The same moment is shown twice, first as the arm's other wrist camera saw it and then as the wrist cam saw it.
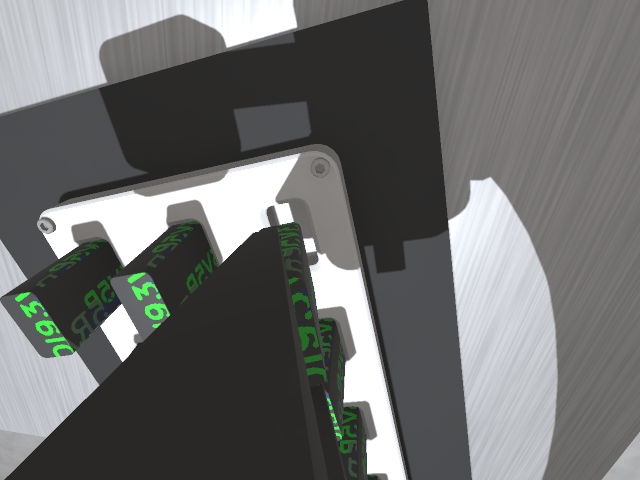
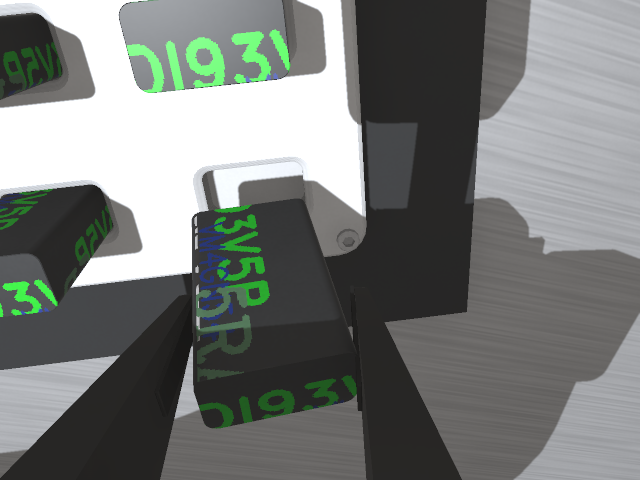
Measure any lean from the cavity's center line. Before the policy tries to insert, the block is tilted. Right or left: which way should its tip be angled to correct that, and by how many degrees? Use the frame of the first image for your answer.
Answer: Right, 5.9 degrees

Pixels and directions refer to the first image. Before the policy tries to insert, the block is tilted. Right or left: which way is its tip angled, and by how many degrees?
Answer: Left, 5.9 degrees

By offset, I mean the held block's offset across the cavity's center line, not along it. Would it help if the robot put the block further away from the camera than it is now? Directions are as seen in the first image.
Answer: Yes

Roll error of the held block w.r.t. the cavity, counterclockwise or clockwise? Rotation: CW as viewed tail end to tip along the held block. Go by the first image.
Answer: Clockwise

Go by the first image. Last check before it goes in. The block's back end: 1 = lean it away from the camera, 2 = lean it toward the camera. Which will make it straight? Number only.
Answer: 1
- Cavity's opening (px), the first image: [292, 238]
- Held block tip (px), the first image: [286, 263]
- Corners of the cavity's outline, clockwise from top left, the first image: [263, 209], [301, 201], [319, 266], [283, 272]
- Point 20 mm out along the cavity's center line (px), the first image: [281, 267]
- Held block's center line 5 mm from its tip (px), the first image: [286, 268]
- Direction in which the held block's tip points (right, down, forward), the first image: [-0.07, -0.30, 0.95]
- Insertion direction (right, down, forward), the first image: [0.10, -0.45, 0.89]
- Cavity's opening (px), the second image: [254, 194]
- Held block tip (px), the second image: [252, 229]
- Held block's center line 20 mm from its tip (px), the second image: [262, 289]
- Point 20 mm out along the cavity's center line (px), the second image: [251, 228]
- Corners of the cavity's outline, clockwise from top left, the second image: [198, 174], [301, 162], [307, 213], [210, 224]
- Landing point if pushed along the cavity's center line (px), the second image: [255, 199]
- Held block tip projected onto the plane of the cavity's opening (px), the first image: [295, 238]

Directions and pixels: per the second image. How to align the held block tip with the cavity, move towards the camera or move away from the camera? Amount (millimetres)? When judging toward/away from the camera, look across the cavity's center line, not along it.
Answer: 1.3 mm towards

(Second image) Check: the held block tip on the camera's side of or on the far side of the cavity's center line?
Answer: Far side

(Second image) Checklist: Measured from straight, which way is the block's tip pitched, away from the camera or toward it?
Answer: The tip is pitched 9.6° toward the camera.

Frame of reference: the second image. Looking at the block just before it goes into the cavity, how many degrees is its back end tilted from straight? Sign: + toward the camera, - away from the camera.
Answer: -9.6°
